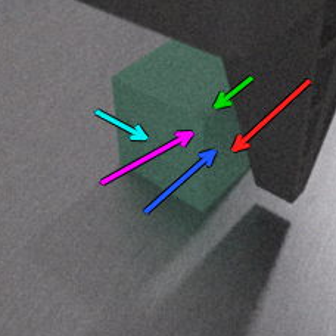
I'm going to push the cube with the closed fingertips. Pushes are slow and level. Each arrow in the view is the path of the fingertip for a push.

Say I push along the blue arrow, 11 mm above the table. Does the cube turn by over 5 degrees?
Yes
